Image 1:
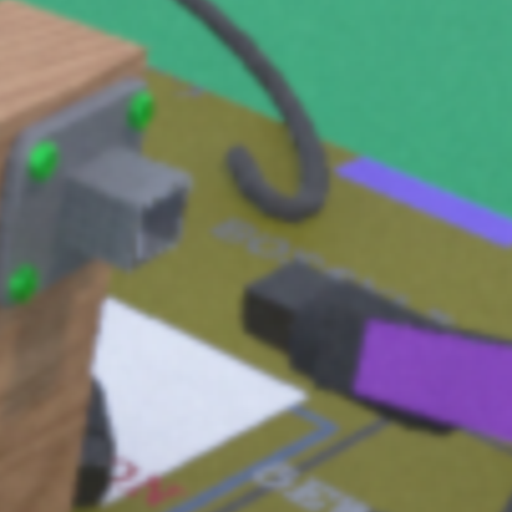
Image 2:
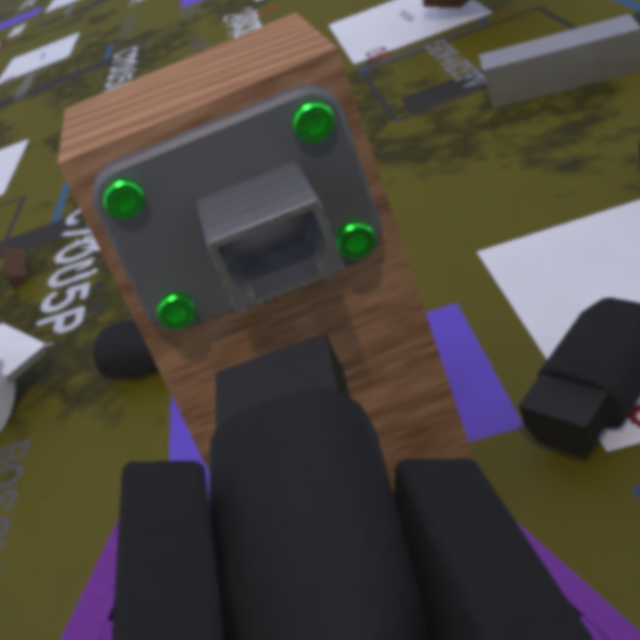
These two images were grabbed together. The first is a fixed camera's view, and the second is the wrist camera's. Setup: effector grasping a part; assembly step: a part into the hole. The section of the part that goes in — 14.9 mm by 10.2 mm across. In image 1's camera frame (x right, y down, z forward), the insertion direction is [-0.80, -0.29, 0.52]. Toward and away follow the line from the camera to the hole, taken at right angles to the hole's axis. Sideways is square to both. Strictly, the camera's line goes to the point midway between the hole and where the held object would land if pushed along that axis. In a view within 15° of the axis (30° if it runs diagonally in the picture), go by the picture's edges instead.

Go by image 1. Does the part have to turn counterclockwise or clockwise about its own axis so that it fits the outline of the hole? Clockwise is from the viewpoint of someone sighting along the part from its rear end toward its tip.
clockwise

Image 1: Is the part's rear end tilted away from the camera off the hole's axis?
no

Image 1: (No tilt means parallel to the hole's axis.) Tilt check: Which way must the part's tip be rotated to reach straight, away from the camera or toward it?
The tip must be rotated 7° toward the camera.

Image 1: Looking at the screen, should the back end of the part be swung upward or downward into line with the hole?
upward

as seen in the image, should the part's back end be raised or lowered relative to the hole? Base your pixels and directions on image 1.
it should be raised.

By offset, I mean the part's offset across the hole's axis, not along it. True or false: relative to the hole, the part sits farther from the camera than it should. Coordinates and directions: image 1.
False

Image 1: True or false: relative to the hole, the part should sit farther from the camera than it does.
True
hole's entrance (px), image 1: x=161, y=224
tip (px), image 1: x=265, y=297
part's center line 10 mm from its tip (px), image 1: x=313, y=321
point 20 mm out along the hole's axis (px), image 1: x=261, y=264
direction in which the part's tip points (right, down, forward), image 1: [-0.72, -0.31, 0.62]
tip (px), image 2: x=285, y=381
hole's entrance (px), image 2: x=276, y=257
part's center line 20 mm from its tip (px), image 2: x=301, y=507
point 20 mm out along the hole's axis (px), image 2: x=308, y=330
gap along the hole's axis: 0.0241 m
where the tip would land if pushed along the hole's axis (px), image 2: x=252, y=286
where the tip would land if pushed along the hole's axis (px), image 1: x=143, y=248

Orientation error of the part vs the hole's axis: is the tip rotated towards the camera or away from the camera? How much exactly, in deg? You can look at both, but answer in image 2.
0 degrees

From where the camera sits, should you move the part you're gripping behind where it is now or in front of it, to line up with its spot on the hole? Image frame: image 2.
In front

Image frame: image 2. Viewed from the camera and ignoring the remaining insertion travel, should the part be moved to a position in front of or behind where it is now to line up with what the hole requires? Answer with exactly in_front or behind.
in_front
